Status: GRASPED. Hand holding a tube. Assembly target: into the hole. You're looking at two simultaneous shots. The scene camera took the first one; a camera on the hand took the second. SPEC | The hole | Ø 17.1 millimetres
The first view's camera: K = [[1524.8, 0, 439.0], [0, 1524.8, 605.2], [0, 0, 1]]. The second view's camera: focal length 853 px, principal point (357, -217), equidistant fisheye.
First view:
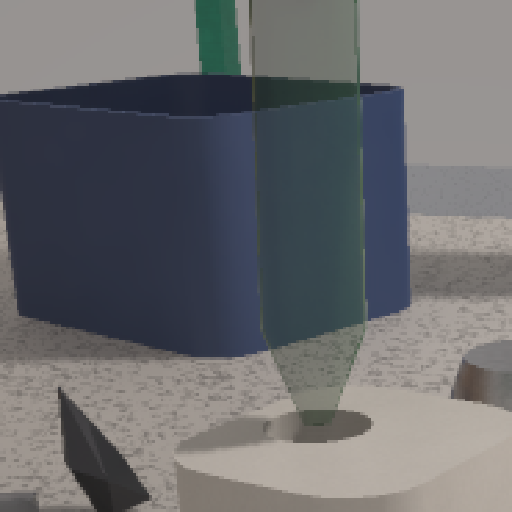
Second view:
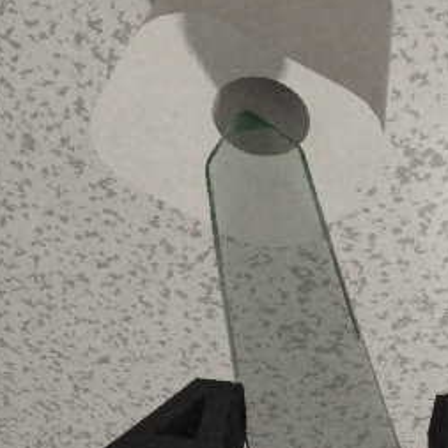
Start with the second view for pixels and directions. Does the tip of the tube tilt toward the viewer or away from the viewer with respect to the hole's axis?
Away
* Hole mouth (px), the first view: (317, 425)
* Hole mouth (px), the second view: (260, 117)
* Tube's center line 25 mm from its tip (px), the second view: (265, 211)

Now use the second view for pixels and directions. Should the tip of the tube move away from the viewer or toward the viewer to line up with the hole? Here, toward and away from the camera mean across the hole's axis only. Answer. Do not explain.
Toward
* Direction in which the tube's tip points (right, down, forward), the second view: [-0.22, -0.20, 0.95]
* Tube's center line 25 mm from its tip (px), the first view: (311, 259)

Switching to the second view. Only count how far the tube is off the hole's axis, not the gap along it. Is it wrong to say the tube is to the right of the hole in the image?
Yes

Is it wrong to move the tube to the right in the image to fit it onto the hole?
No
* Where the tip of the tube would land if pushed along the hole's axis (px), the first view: (317, 430)
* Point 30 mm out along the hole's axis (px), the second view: (224, 232)

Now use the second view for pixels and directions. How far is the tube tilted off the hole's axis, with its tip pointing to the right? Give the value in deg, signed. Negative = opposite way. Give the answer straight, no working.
-16

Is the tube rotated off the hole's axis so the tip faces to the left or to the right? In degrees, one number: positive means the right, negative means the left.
-16
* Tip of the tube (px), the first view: (316, 425)
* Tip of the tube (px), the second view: (246, 120)
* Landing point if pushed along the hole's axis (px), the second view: (246, 117)
